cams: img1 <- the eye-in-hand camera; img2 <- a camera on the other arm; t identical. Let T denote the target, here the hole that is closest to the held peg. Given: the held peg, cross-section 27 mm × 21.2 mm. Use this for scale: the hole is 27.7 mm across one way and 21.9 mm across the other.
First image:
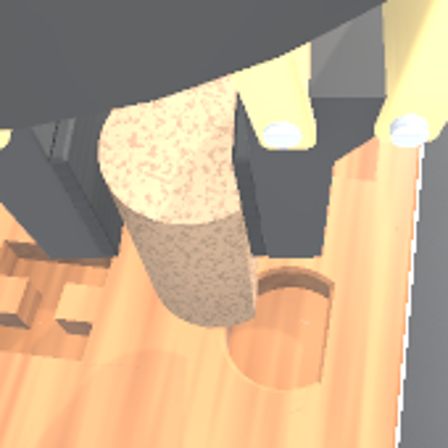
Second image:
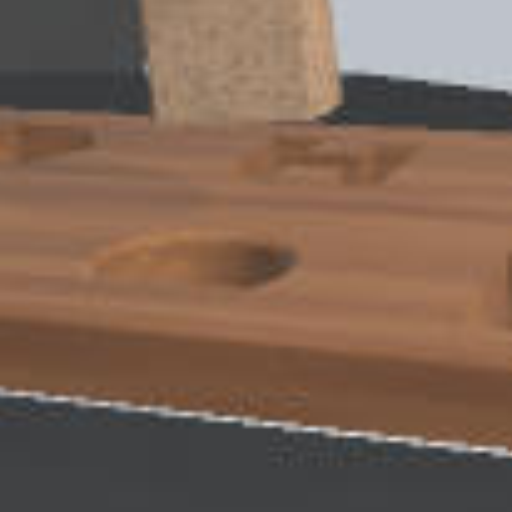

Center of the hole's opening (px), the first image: x=287, y=326
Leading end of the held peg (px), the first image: x=219, y=264
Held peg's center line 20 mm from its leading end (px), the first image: x=208, y=218
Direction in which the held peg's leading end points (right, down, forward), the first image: [-0.05, 0.44, 0.90]
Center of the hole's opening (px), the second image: x=189, y=262
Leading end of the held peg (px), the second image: x=246, y=106
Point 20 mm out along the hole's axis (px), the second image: x=180, y=118
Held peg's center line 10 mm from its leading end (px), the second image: x=238, y=37
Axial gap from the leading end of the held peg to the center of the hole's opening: 18.6 mm
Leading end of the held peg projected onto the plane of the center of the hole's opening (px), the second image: x=254, y=236
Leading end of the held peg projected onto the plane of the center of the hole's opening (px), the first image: x=230, y=301
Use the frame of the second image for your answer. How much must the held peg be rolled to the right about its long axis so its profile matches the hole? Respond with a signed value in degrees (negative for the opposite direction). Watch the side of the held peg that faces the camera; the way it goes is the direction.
-7.5
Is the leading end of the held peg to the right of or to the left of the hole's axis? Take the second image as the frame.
Right
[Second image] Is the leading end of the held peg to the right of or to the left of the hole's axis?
Right
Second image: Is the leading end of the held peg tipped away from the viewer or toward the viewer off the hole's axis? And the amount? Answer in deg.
1.7 degrees away
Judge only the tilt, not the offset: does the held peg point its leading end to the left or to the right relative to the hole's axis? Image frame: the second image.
Right
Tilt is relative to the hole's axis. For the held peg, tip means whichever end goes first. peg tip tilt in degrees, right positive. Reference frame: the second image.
3.0
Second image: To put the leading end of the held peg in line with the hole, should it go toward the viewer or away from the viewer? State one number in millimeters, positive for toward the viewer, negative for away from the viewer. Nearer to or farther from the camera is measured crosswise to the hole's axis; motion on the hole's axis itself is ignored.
10.7
